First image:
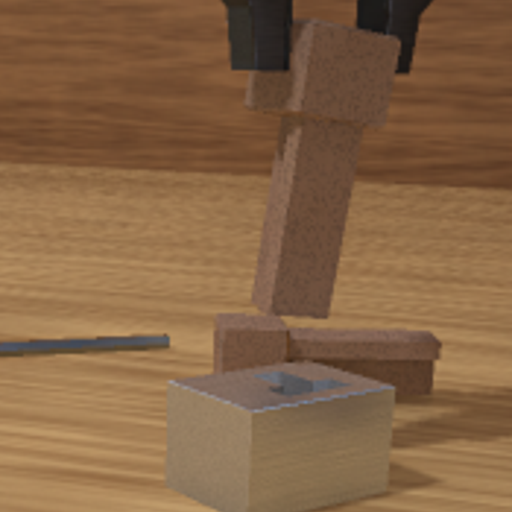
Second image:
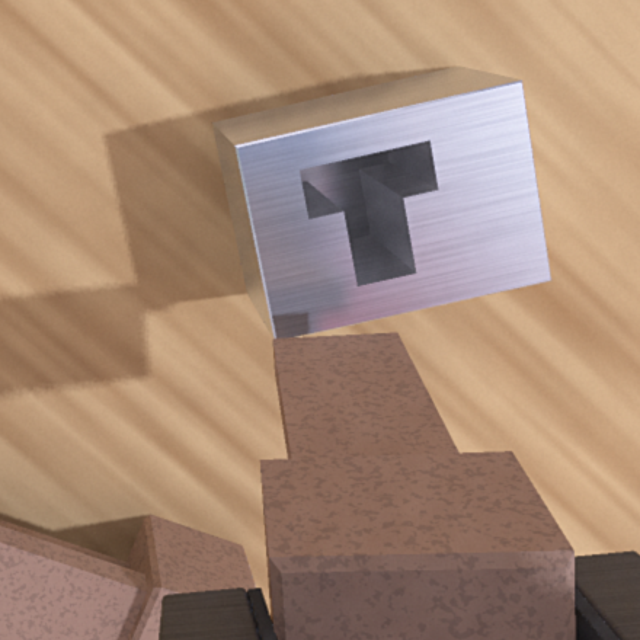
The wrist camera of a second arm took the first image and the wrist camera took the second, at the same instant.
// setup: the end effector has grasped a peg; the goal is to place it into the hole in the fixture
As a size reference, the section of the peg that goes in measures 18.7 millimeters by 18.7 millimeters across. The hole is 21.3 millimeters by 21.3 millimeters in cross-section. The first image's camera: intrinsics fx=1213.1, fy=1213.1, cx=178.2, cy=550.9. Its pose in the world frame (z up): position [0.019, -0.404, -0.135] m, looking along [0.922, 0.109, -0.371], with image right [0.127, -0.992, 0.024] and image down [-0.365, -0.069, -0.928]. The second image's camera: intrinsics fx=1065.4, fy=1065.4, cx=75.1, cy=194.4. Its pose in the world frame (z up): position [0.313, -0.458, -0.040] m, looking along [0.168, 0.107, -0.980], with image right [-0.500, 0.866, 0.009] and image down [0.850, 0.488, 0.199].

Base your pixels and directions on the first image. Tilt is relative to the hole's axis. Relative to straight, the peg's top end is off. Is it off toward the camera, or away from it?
away
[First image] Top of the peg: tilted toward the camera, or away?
Away
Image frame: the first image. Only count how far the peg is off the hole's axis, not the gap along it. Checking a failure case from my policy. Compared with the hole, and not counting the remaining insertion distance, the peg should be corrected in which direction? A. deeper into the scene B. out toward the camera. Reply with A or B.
B
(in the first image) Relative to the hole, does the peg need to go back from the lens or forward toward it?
Forward toward the lens, 25.7 mm.
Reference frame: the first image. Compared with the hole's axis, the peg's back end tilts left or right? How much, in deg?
7 degrees right
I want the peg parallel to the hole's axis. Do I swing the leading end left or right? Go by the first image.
Right
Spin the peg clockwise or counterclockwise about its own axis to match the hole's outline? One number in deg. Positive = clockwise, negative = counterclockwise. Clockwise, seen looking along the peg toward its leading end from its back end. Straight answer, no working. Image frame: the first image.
-7
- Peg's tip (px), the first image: (279, 310)
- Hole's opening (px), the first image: (292, 381)
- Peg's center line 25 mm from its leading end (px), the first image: (296, 215)
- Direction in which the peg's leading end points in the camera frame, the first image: [-0.15, 0.94, 0.31]
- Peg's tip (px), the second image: (337, 393)
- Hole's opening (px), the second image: (376, 218)
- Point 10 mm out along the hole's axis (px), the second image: (394, 232)
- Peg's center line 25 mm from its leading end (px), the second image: (359, 465)
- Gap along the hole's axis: 13.1 mm
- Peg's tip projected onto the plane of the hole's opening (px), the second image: (317, 363)
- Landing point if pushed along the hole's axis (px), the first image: (277, 358)
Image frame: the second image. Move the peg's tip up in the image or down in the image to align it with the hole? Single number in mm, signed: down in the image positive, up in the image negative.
-24.7
